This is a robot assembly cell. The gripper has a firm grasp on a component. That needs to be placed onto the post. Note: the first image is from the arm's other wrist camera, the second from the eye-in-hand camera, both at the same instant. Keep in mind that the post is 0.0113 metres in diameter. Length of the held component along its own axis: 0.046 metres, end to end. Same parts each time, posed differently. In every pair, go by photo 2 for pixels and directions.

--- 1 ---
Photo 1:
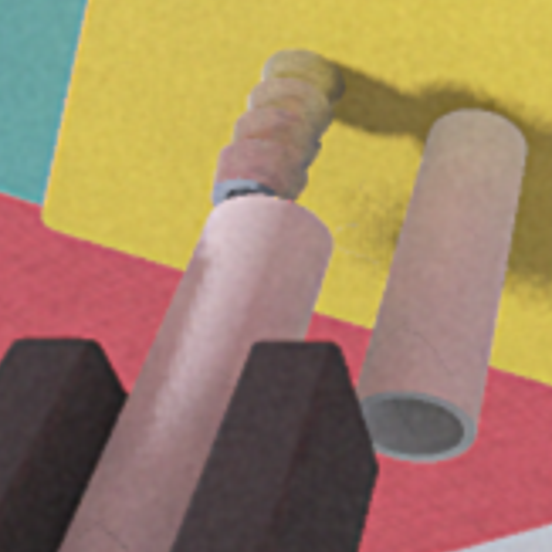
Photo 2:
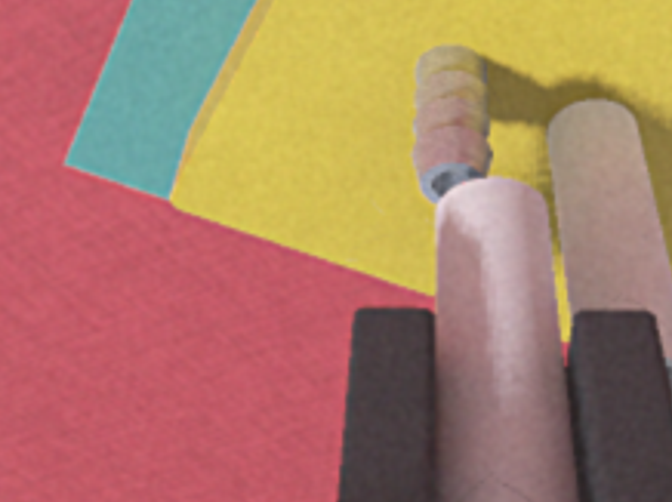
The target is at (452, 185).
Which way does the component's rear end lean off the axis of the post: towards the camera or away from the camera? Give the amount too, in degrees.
3° away

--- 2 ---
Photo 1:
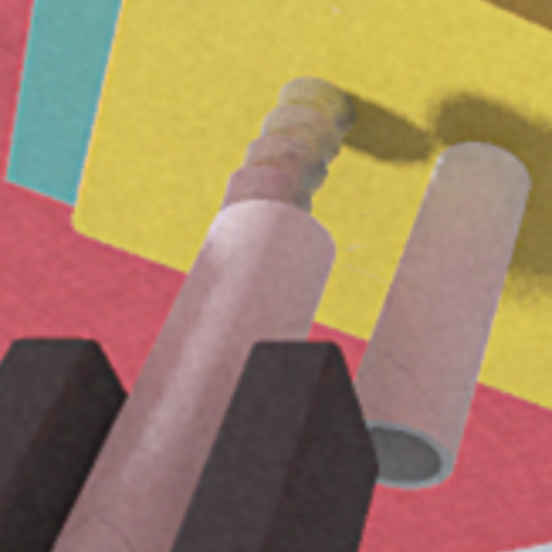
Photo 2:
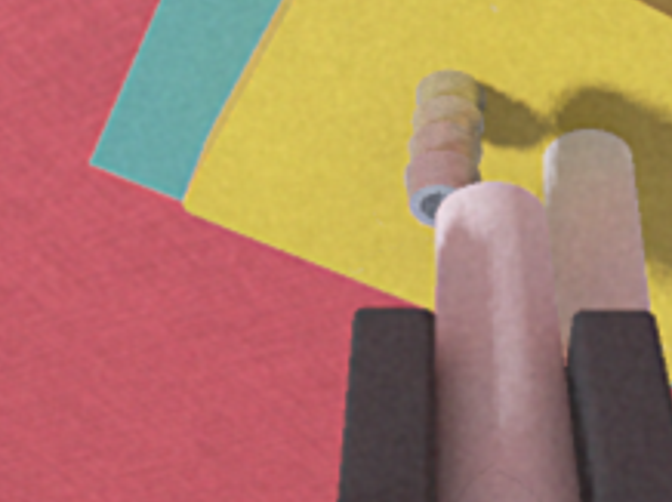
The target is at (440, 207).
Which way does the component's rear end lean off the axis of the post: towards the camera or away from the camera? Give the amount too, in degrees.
0°

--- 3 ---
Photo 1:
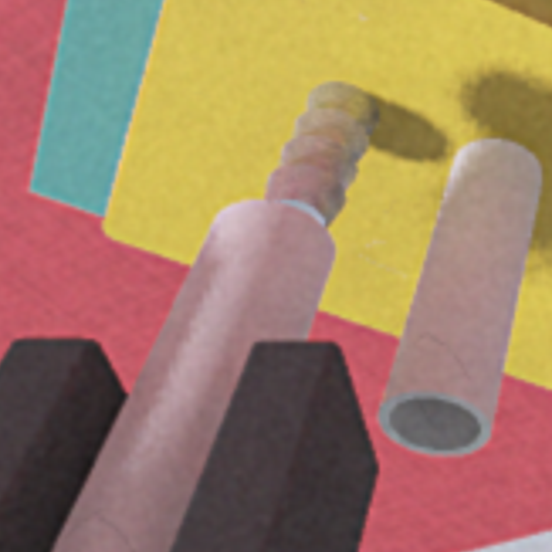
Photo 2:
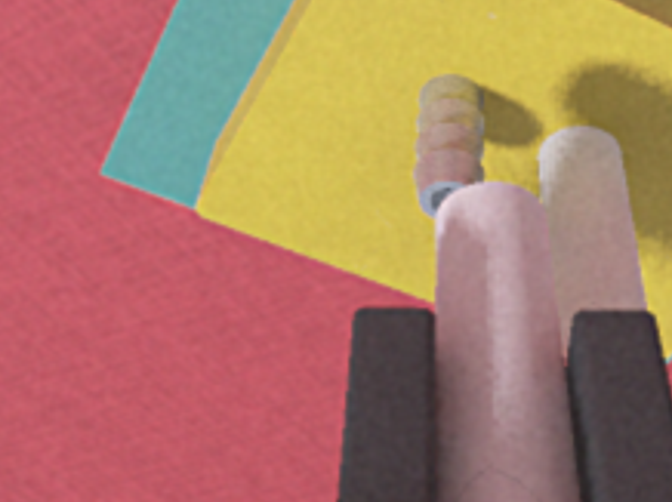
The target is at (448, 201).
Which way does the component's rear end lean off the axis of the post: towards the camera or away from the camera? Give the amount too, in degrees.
0°

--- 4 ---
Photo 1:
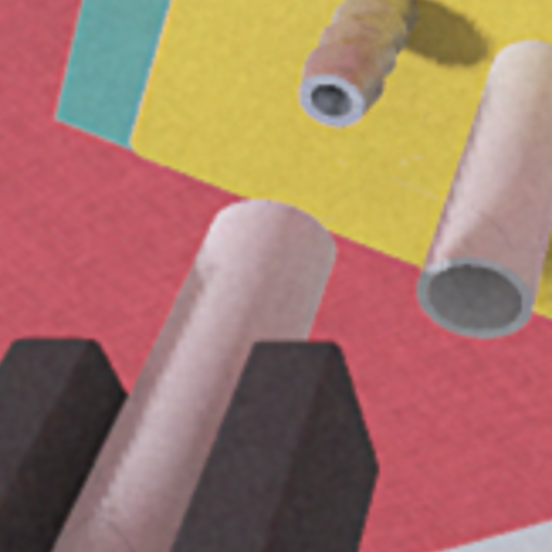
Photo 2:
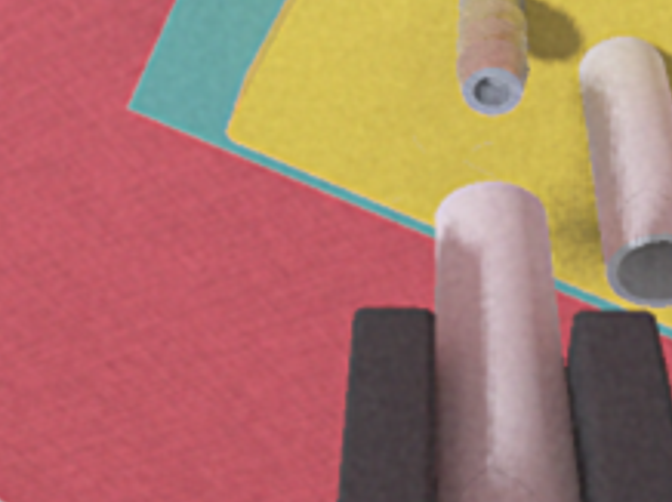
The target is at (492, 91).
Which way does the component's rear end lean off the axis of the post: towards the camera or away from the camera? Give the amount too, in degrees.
3° away

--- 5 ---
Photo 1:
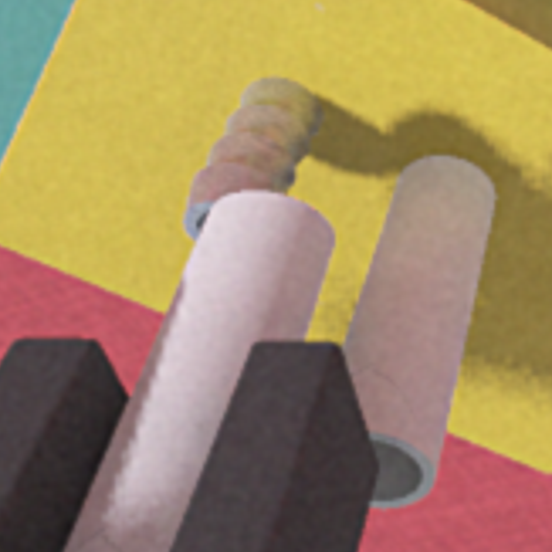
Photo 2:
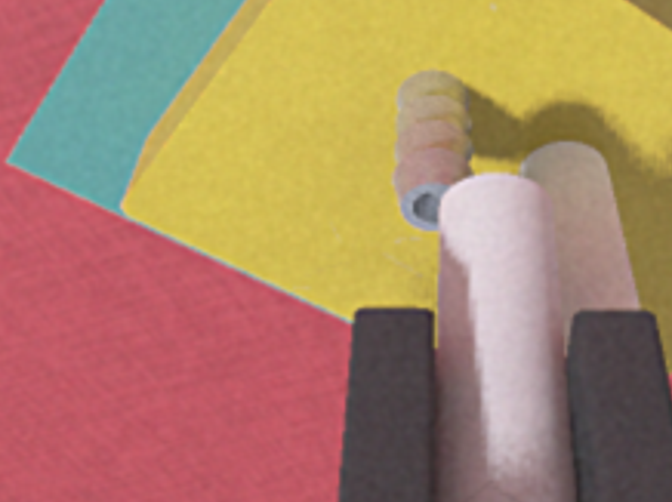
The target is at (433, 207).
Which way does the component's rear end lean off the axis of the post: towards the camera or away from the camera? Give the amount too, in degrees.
10° away
